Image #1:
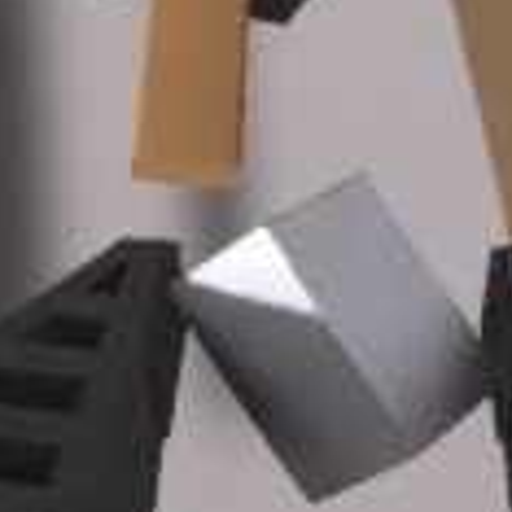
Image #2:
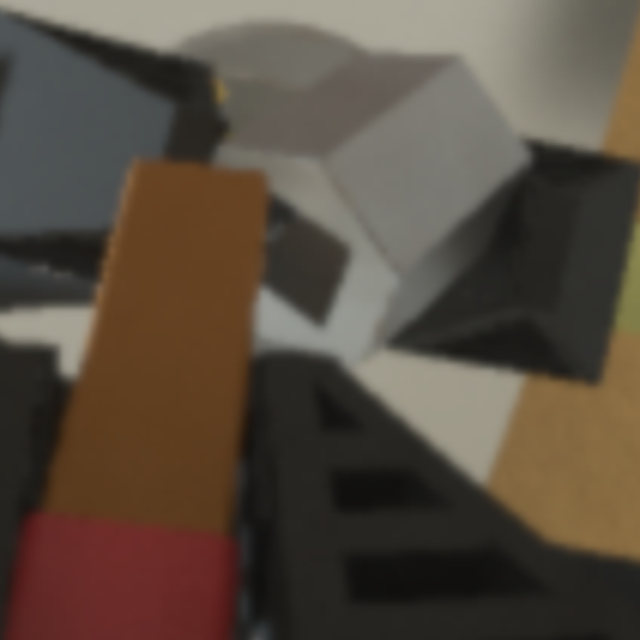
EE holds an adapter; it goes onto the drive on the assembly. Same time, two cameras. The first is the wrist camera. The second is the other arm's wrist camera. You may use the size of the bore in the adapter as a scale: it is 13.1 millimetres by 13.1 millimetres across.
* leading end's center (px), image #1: [266, 233]
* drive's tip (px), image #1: [184, 173]
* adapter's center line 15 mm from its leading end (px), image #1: [342, 347]
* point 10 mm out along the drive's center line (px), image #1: [179, 254]
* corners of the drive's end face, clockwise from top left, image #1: [131, 155], [241, 166], [232, 189], [131, 179]
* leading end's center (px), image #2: [289, 256]
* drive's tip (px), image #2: [197, 218]
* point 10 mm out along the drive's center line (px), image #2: [208, 159]
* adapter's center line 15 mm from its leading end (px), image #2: [371, 192]
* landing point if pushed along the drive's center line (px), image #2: [285, 310]
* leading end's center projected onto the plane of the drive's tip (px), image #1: [269, 159]
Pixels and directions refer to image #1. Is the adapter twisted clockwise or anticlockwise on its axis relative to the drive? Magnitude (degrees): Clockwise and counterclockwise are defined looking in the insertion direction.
anticlockwise, 10 deg
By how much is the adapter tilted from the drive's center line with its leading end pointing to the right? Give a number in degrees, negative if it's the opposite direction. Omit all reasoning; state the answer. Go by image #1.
-34
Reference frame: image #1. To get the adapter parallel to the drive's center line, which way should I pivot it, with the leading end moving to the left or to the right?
right
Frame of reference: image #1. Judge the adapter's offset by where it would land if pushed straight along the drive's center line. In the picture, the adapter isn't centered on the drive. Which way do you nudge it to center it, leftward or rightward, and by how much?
Leftward, 10 mm
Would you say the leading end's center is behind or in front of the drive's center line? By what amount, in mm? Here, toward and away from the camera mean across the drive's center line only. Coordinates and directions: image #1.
in front, 10 mm
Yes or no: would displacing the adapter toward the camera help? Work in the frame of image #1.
No
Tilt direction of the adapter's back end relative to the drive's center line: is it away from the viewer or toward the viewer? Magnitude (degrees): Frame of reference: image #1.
away, 3 deg
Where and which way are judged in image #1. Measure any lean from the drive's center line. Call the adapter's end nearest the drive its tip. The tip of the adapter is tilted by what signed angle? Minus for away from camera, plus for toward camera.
+3°
